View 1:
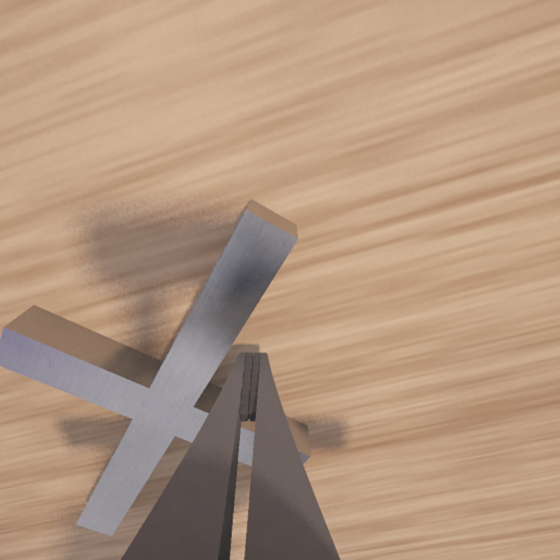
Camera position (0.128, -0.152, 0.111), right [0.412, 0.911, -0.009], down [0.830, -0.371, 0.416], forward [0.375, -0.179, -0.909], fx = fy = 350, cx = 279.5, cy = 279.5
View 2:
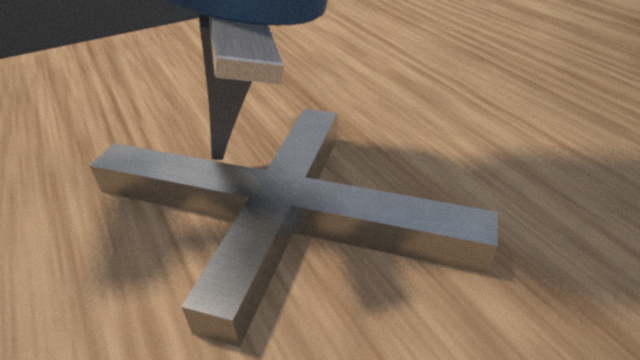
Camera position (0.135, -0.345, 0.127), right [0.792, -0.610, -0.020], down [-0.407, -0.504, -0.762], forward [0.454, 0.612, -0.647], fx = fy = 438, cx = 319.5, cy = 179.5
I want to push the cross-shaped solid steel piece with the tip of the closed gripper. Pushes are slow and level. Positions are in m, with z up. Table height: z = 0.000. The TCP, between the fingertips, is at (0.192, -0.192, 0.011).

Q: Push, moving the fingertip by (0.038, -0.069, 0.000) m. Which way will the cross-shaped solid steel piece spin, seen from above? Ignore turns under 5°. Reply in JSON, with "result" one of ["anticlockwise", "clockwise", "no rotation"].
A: {"result": "clockwise"}
